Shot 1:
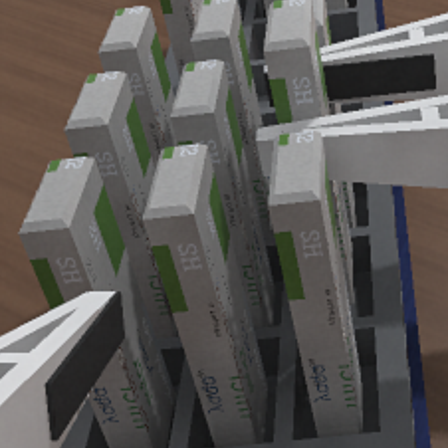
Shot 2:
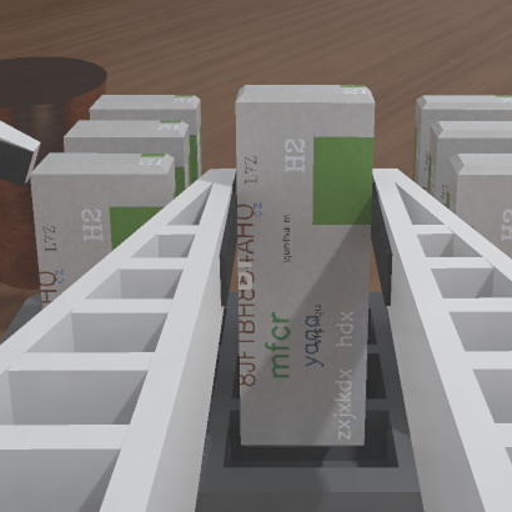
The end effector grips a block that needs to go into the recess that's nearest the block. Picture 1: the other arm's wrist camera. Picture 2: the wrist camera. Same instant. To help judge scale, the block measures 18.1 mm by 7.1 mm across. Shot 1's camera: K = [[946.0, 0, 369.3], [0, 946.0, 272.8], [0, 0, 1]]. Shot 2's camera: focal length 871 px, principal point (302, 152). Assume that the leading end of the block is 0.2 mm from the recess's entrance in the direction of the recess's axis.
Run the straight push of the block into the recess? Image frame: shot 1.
Yes. It's lined up and straight, so guide it straight in.
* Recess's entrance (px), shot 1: (335, 277)
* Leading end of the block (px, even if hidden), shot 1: (335, 280)
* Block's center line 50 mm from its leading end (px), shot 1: (291, 39)
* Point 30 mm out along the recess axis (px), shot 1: (312, 144)
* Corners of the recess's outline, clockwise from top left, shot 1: (300, 242), (369, 234), (374, 315), (297, 323)
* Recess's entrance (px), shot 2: (310, 437)
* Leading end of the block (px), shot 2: (302, 436)
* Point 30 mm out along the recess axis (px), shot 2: (311, 254)
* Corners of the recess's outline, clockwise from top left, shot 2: (230, 410), (388, 409), (398, 467), (222, 467)
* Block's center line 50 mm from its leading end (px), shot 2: (304, 115)
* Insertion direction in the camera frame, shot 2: [0.00, 0.96, 0.30]
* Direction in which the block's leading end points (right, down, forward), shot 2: [-0.01, 0.96, 0.29]
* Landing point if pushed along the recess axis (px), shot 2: (302, 437)
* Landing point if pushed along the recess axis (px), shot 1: (335, 280)

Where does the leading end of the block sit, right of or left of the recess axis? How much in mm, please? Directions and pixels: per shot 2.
Left, 1.2 mm

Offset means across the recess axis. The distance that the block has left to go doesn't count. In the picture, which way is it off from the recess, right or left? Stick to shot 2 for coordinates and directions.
left
